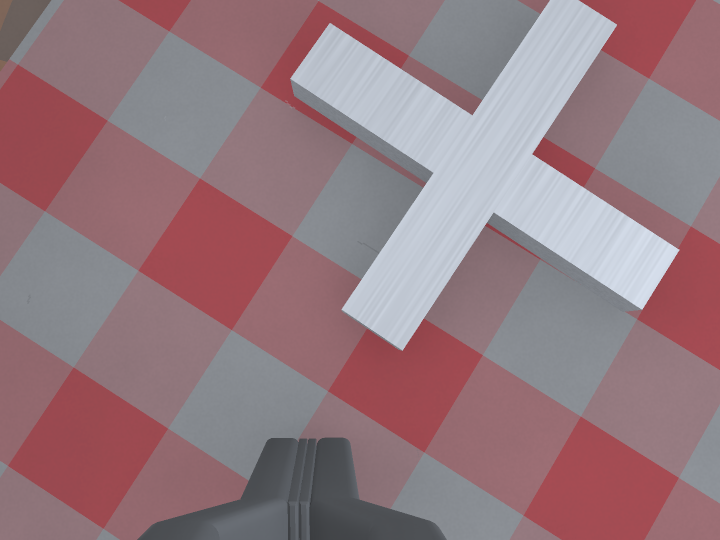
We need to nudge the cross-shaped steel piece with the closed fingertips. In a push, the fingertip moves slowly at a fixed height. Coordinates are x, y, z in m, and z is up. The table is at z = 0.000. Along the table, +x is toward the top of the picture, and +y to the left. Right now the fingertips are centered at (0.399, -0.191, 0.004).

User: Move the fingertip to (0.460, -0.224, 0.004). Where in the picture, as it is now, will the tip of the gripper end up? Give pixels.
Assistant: (447, 223)

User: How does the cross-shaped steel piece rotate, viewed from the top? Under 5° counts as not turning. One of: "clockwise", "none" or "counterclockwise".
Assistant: none

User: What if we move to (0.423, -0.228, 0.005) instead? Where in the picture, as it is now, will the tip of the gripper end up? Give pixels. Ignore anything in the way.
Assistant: (464, 377)

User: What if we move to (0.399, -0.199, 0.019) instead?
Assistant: (341, 495)
